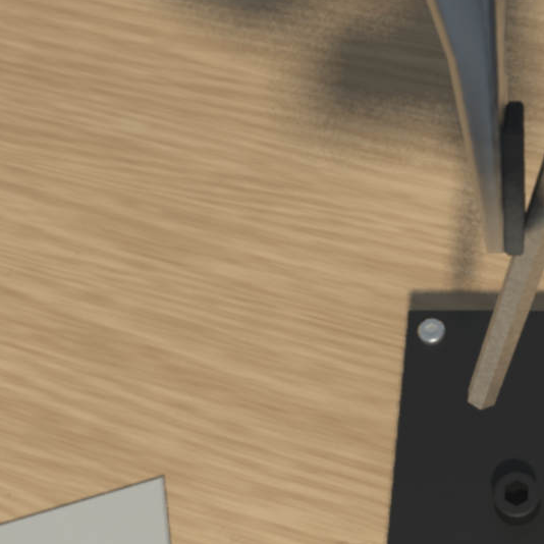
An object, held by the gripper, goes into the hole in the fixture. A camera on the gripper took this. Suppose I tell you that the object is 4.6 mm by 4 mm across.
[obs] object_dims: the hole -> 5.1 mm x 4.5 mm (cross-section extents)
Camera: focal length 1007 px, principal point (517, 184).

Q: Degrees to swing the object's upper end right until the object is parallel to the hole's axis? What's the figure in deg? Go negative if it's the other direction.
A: -14

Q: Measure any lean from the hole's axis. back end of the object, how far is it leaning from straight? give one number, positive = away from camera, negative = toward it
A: +3°

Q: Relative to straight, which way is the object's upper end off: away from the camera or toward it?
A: Its upper end is off away from the camera.
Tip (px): (481, 397)
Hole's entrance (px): (516, 492)
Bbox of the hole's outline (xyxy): [504, 480, 528, 505]
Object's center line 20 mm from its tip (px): (505, 325)
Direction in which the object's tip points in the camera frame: [-0.19, 0.64, 0.74]
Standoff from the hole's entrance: 45.0 mm
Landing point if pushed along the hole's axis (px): (495, 497)
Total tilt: 14 degrees
